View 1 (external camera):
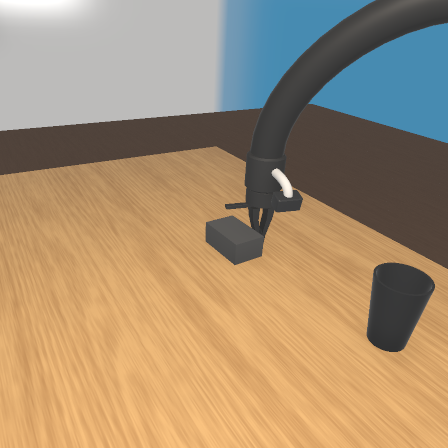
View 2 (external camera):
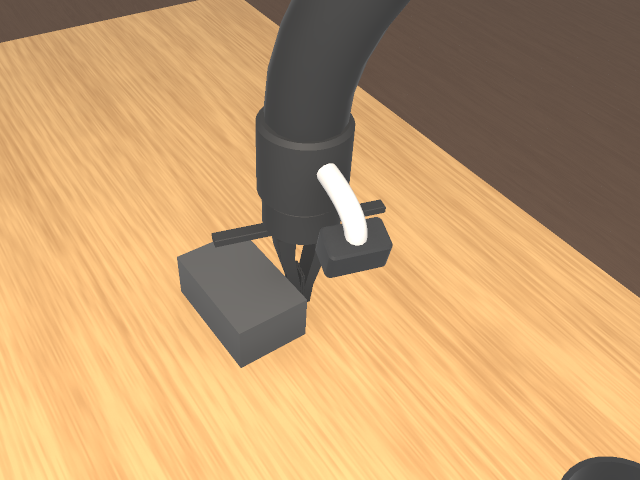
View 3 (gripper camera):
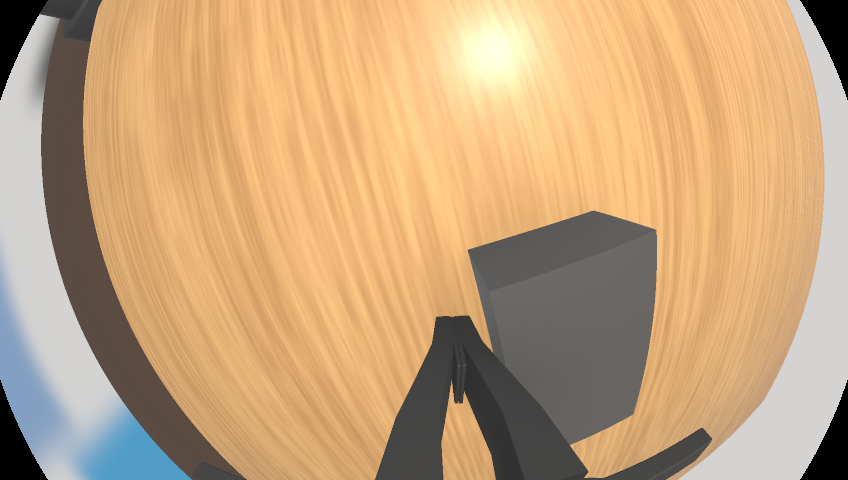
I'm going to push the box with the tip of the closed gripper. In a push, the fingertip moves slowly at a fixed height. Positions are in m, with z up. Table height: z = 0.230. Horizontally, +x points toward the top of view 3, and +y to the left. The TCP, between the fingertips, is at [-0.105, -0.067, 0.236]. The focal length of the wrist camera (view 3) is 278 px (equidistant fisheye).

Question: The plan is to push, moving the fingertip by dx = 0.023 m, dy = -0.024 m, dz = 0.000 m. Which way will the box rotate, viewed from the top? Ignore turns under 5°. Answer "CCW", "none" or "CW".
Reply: CW

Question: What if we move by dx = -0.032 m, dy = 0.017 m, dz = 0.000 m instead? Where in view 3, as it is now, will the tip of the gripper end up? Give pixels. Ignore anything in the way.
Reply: [410, 390]
